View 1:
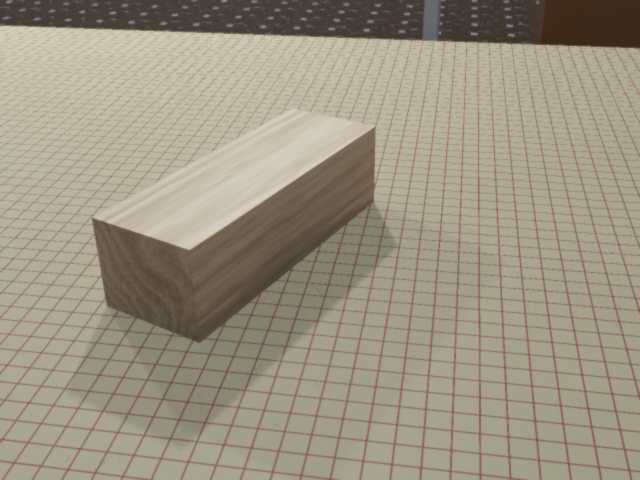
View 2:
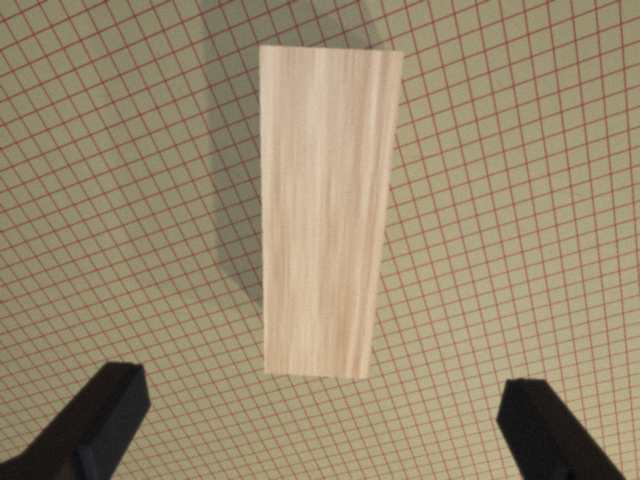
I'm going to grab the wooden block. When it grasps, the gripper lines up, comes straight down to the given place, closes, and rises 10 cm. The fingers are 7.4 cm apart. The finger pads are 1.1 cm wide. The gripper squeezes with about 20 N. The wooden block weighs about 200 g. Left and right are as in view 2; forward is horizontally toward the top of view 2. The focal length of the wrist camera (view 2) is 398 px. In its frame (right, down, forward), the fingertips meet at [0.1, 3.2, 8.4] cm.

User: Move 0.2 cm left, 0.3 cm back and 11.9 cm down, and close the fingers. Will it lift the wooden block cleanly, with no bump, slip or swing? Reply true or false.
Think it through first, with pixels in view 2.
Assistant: Open fingertips: [250, 215] and [401, 220]
Their height above the table: 1.6 cm
Way in: clear.
The fingers overlap it by 2.8 cm from their tips.
Width at the pads: 5.1 cm
Once gripped, the pads press on it head-on.
Weight: about 200 g
Center of mass: [323, 222], 0.2 cm horizontally from the middle of where it's gripped
The pads can hold that.
Answer: true

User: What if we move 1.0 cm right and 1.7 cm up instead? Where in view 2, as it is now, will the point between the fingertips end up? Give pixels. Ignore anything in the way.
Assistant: [376, 467]

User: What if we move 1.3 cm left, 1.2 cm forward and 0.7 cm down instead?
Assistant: [265, 324]

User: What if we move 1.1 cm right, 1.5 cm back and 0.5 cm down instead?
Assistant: [370, 426]

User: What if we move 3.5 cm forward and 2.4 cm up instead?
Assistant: [318, 308]

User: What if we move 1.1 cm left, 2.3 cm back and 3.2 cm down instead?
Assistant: [290, 371]

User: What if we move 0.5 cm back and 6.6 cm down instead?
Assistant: [327, 269]
